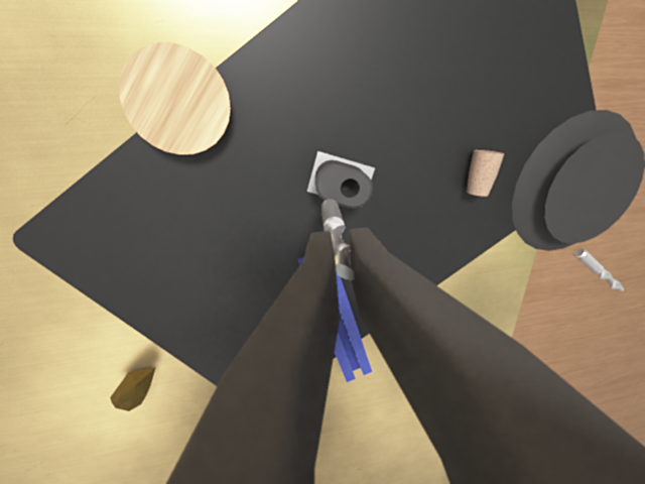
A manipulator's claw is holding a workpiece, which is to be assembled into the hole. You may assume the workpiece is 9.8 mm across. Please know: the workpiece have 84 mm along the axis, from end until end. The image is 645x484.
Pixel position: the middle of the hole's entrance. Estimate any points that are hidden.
x=350, y=188
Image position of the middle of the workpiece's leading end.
x=329, y=206
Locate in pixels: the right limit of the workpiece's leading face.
x=336, y=206
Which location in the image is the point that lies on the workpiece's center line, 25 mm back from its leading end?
x=332, y=219
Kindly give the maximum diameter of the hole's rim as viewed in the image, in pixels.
20
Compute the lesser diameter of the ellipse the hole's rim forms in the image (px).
19
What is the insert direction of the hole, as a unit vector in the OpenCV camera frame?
[-0.03, -0.36, 0.93]
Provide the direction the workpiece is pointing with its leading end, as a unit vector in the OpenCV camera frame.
[-0.04, -0.37, 0.93]
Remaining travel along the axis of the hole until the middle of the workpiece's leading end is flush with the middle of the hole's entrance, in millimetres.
Hard to tell when looking along the axis: roughly 0 to 15 mm. A side view would settle it.
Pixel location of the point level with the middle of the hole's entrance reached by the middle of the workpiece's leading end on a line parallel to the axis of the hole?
x=329, y=204
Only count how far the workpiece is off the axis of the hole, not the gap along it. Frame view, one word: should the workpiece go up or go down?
up
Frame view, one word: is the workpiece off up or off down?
down
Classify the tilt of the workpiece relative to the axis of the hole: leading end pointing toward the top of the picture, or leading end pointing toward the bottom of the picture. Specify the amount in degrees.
1° up
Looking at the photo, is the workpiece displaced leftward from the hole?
Yes
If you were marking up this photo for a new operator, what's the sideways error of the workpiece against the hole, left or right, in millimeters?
Left, 12 mm
